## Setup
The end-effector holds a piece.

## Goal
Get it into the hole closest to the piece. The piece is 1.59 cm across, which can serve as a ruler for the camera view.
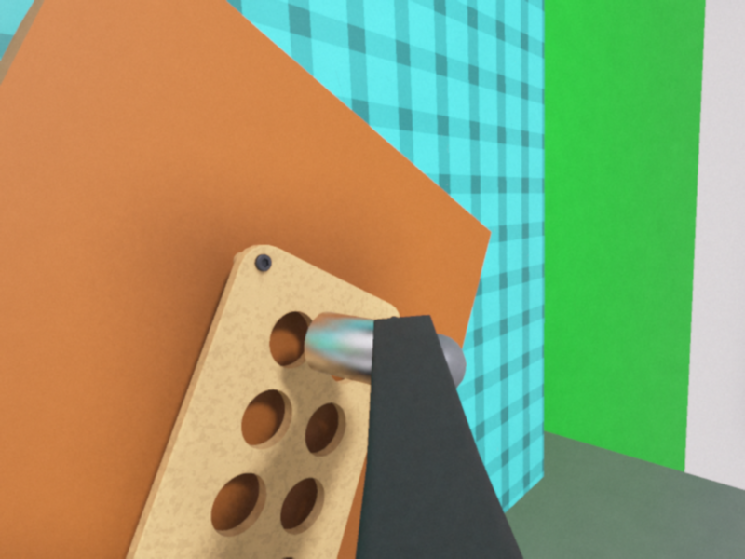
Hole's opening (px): (293,339)
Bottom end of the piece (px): (321,340)
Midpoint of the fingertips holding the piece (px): (404,349)
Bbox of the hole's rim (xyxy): [269, 311, 316, 368]
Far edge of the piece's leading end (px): (336,344)
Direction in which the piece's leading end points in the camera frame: [-0.86, -0.11, 0.49]
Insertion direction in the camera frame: [-0.71, -0.06, 0.70]
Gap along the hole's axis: 11.7 mm
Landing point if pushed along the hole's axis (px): (295,334)
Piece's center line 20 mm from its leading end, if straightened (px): (376,354)

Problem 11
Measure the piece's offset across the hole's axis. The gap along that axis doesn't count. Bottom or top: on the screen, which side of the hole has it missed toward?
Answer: top

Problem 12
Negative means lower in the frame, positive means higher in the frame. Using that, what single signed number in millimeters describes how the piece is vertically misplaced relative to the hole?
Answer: +1.4 mm

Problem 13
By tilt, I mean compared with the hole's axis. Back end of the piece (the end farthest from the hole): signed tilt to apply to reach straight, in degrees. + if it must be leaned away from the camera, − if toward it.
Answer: -15°
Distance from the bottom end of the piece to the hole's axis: 1.4 mm
